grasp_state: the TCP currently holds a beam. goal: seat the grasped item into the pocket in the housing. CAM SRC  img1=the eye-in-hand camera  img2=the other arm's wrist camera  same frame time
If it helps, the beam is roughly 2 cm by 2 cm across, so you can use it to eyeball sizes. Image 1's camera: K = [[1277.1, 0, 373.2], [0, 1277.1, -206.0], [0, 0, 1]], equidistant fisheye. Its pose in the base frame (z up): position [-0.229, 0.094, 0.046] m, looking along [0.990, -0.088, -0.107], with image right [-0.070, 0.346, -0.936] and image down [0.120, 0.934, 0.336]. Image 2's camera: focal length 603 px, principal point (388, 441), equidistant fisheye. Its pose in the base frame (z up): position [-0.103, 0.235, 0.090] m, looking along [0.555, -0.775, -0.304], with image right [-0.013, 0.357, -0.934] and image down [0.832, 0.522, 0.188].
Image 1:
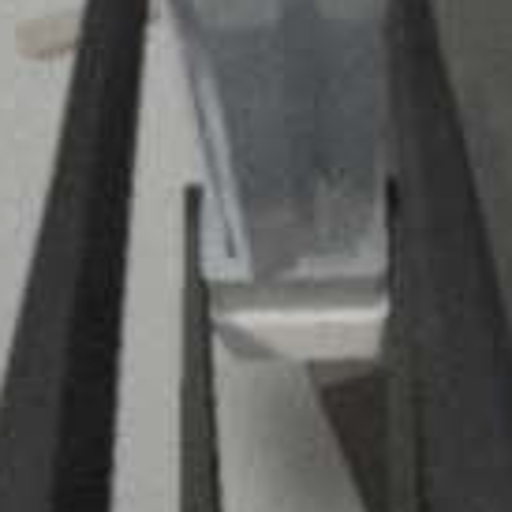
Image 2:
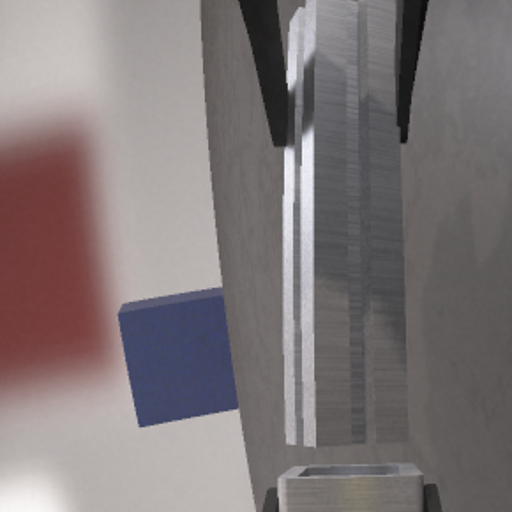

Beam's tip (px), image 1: (284, 206)
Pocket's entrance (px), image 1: (293, 193)
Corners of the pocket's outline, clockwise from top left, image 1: (226, 133), (357, 130), (363, 254), (226, 257)
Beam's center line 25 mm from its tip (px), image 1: (279, 146)
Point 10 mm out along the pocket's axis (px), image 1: (291, 171)
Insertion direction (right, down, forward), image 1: [-0.03, 0.61, 0.79]
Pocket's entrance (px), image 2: (351, 470)
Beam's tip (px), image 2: (344, 443)
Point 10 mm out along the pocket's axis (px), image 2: (350, 424)
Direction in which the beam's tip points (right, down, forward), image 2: [0.02, 1.00, 0.04]
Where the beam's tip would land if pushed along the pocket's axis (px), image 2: (345, 472)
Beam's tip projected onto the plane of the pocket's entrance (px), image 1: (286, 218)
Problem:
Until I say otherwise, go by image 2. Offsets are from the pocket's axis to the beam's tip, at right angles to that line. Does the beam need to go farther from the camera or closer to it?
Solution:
Farther from the camera, by 4.4 mm.
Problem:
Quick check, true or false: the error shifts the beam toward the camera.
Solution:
True
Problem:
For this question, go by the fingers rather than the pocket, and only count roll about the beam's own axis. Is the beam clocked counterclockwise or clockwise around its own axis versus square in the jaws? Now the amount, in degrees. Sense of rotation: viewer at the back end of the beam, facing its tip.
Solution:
25° counterclockwise
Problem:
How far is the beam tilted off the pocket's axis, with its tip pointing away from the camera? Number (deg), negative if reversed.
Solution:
0
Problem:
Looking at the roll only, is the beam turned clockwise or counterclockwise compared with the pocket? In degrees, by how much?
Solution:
25° counterclockwise
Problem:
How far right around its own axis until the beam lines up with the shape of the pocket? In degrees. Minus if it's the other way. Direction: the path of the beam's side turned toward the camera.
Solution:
-25
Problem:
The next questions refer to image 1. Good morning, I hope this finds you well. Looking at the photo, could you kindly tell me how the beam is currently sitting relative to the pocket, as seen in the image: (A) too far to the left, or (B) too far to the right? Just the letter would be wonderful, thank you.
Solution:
A
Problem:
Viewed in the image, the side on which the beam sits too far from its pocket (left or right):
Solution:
Left
